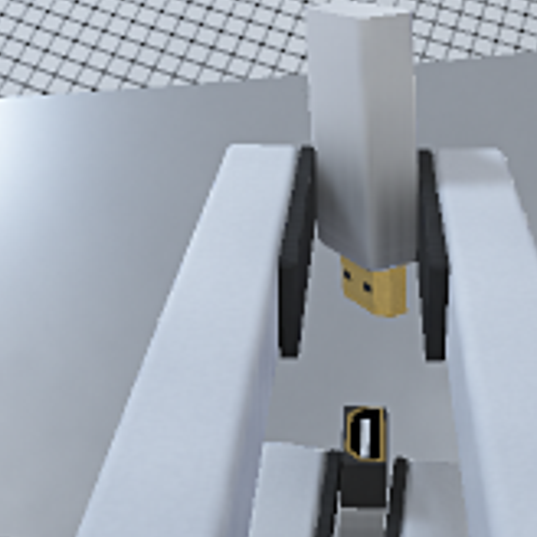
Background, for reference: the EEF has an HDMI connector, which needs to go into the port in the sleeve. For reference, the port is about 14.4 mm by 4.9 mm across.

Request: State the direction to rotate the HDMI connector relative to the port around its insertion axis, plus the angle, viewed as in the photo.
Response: clockwise, 31.0°

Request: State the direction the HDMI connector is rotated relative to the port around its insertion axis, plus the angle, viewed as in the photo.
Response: counterclockwise, 31.0°

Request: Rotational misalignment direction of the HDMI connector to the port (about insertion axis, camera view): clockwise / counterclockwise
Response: counterclockwise

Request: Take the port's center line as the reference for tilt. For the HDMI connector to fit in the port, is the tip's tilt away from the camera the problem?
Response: No

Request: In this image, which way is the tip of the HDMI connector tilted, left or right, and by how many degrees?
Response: Right, 4.9 degrees

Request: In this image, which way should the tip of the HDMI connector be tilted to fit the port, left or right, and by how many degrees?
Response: Left, 4.9 degrees
